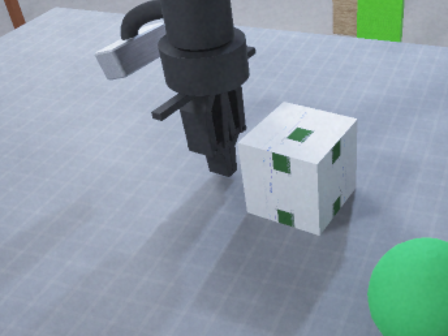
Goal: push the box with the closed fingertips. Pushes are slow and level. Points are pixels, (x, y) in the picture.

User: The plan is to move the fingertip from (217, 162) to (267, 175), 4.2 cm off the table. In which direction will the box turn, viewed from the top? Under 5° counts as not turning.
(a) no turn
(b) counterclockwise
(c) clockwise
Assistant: b
